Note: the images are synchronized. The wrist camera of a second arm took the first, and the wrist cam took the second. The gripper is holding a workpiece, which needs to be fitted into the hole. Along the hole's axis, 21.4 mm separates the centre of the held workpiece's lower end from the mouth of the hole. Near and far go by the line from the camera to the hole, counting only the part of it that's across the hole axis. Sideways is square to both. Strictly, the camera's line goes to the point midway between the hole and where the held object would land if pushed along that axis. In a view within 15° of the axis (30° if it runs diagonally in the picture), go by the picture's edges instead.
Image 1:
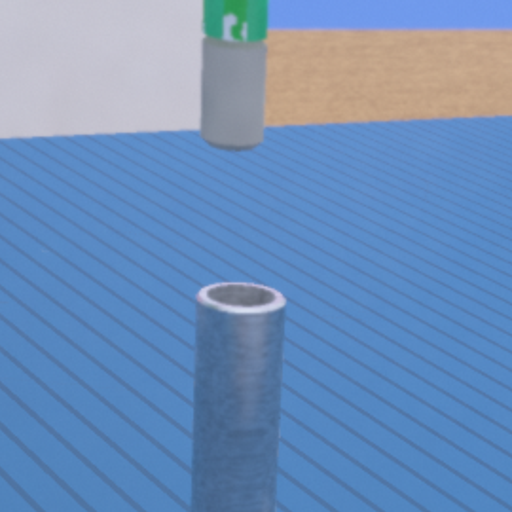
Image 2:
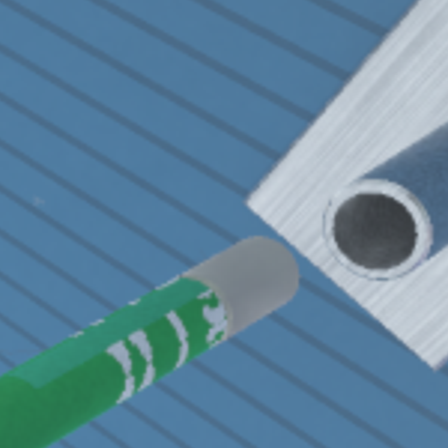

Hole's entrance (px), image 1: [241, 295]
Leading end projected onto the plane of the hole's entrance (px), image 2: [373, 200]
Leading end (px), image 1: [231, 144]
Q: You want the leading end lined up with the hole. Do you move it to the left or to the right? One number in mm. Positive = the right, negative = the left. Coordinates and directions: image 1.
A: 1.9
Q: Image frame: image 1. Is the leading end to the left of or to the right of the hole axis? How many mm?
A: 1.9 mm left
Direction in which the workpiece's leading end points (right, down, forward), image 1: [-0.12, 0.90, 0.43]
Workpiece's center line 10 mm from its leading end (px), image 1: [234, 66]
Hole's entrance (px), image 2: [373, 231]
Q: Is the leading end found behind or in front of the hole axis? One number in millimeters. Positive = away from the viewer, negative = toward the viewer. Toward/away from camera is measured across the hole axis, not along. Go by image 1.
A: -3.1
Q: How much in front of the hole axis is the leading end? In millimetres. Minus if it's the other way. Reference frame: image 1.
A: 3.1
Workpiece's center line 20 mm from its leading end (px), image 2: [154, 335]
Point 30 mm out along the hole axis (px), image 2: [223, 332]
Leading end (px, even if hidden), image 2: [267, 269]
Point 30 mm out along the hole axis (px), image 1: [249, 74]
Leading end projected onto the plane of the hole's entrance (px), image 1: [226, 302]
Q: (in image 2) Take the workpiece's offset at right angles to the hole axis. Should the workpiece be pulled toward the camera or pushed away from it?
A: pushed
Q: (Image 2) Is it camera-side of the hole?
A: Yes.
